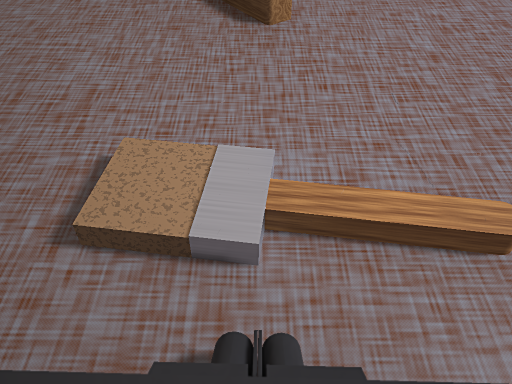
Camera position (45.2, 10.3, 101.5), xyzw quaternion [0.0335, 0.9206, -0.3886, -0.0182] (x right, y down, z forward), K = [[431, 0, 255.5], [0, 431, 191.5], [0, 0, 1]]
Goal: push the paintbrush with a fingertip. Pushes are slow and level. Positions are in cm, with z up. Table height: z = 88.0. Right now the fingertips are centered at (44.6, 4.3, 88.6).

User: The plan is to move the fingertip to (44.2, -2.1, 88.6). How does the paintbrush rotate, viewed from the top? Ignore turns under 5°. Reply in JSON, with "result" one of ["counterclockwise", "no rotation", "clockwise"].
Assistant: {"result": "no rotation"}

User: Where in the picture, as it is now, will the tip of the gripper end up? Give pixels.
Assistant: (254, 204)

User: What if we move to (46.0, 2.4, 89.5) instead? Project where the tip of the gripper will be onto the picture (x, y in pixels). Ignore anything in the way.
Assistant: (210, 289)

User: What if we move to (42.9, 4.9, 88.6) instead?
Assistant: (316, 371)
